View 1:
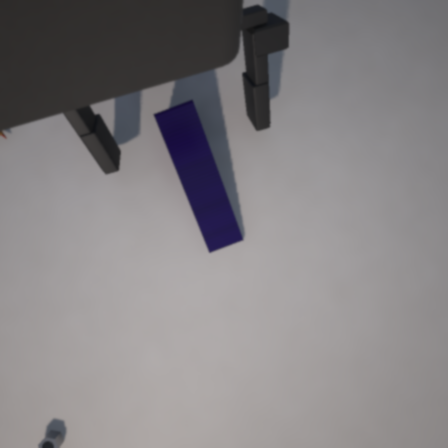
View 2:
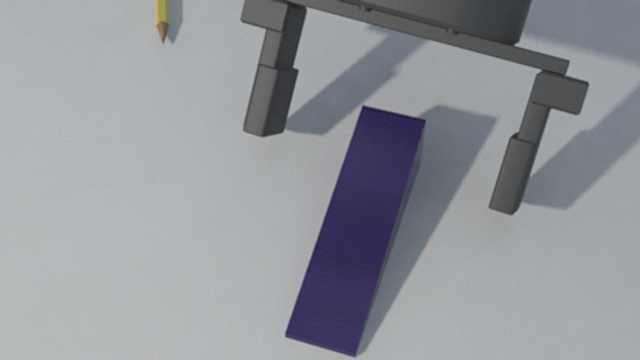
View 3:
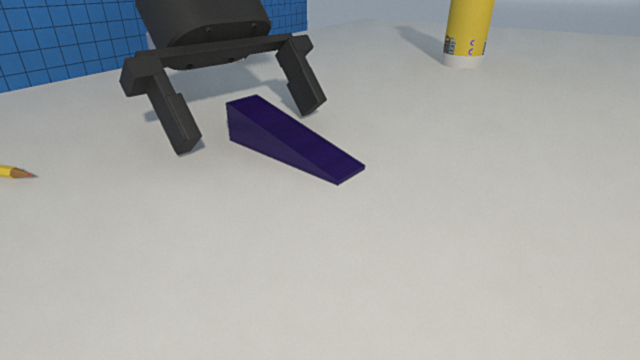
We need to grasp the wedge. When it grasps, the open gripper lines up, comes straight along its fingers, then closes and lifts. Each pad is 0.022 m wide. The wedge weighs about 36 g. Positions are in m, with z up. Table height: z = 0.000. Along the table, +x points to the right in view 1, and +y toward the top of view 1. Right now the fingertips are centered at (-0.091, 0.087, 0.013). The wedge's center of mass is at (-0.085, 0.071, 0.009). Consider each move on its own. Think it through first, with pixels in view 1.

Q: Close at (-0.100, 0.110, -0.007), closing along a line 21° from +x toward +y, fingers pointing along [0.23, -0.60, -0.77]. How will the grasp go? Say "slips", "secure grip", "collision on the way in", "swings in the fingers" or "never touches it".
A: Open fingertips: (121, 142) and (235, 98)
Their height above the table: -0.007 m
Way in: a finger hits the table at (105, 112).
Answer: collision on the way in

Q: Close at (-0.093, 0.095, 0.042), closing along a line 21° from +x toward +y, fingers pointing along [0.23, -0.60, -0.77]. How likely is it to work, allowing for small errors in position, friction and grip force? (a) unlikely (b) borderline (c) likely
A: Open fingertips: (98, 140) and (250, 81)
Their height above the table: 0.042 m
Way in: clear.
Between the pads: nothing. They close 0.012 m short of it.
Answer: a

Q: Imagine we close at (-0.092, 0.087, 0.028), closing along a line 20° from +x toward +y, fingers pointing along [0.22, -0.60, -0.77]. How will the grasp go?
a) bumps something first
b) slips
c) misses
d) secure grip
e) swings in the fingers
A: Open fingertips: (110, 159) and (250, 109)
Their height above the table: 0.028 m
Way in: clear.
The fingers overlap it by 0.008 m from their tips.
Width at the pads: 0.026 m
Once gripped, the pads press on it head-on.
Weight: about 36 g
Center of mass: (195, 165)
The pads can hold that.
Answer: d

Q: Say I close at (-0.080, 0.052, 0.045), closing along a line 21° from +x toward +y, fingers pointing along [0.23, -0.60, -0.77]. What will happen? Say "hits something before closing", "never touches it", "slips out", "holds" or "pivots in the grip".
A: Open fingertips: (119, 214) and (275, 153)
Their height above the table: 0.045 m
Way in: clear.
Between the pads: nothing. They close 0.026 m to the side of it.
Answer: never touches it
